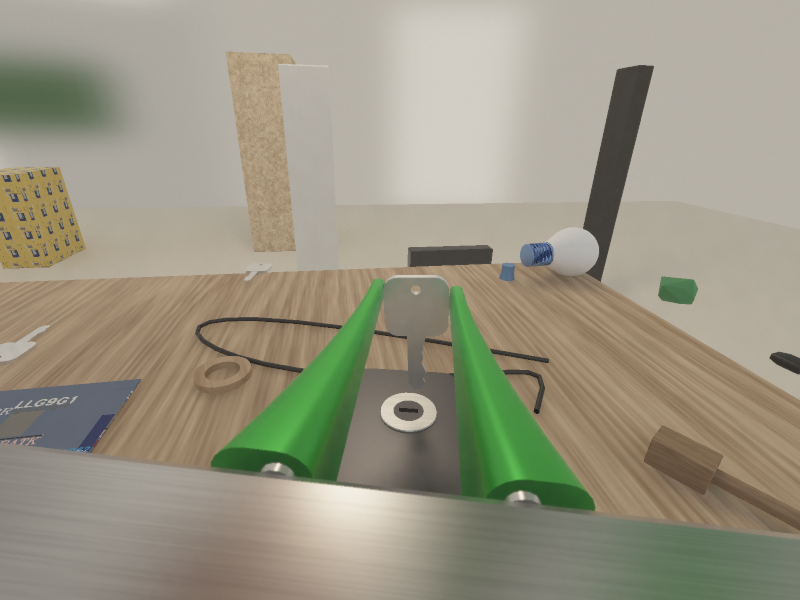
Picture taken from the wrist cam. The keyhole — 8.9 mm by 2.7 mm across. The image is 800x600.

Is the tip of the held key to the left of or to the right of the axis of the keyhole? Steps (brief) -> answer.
Bottom at (417, 387), keyhole at (408, 410)
Gap along the axis ≈ 13.3 mm
Pushed straight in, it lands at (416, 411)
Its miss has a component of 8.2 px to the right
Scale that way ≈ 2.16 px/mm
Offset = 8.2 / 2.16 = 3.8 mm
Answer: Right

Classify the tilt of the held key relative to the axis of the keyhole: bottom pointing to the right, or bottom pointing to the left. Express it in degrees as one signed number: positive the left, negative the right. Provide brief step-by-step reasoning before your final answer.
Bottom at (417, 387)
50 mm back along its center line: (415, 284)
If it were straight, that would be at (422, 284)
The difference has a component of 6.4 px to the left
At about 2.53 px/mm, that's 6.4 / 2.53 = 2.5 mm
Its rear end leans asin(2.5 / 50) = 3° that way, so its bottom points to the right
Answer: -3

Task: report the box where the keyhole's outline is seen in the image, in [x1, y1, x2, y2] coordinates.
[398, 407, 418, 413]

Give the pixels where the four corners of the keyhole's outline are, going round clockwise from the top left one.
(399, 407), (418, 409), (418, 413), (398, 411)
